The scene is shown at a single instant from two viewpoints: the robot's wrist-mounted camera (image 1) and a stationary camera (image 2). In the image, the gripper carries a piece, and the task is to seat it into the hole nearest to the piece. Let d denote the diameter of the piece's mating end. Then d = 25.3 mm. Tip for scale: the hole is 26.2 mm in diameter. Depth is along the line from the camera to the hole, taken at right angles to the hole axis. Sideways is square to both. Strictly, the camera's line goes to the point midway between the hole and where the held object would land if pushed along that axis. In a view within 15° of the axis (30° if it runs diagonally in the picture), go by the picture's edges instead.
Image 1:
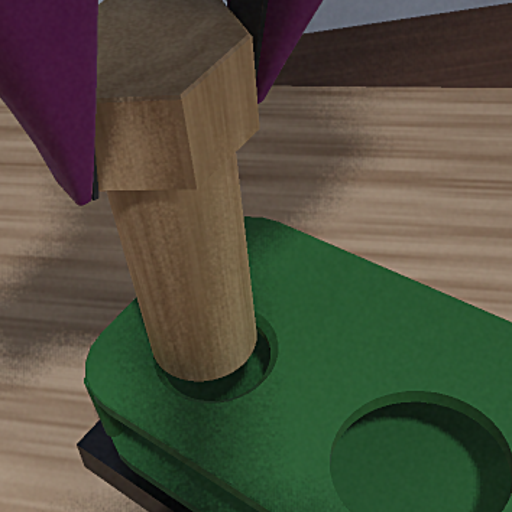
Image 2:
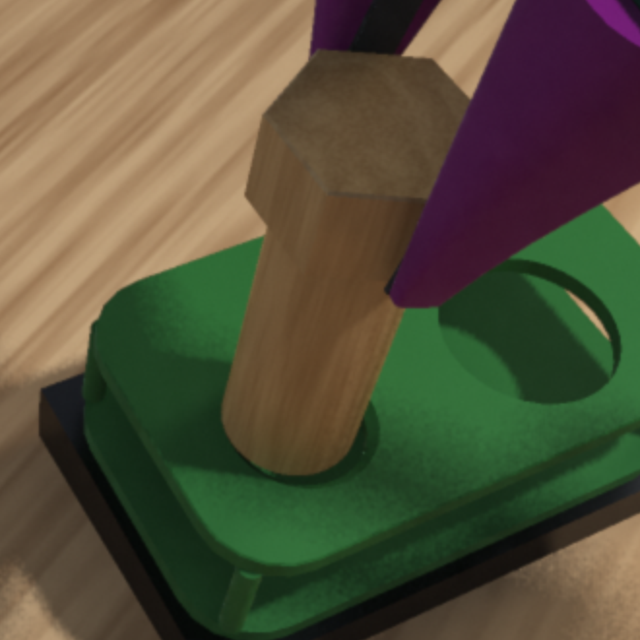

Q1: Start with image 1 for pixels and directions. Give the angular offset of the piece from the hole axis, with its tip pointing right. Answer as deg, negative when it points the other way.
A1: -1

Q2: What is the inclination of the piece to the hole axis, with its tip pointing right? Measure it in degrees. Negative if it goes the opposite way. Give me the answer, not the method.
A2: -1

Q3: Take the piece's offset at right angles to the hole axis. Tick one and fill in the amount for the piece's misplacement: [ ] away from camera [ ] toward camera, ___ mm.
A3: Away from camera, 2.5 mm

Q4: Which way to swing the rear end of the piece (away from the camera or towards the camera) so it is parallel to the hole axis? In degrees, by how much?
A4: towards, 1 degree
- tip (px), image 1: [203, 338]
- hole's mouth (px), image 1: [215, 351]
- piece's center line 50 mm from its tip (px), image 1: [170, 173]
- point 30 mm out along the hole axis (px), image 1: [197, 265]
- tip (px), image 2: [288, 418]
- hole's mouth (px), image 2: [300, 420]
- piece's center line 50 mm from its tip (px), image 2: [343, 244]
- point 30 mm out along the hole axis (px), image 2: [334, 326]
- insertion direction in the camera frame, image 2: [-0.04, 0.60, 0.80]
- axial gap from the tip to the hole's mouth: 2.5 mm
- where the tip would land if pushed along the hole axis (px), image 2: [285, 425]
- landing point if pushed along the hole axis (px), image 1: [205, 344]
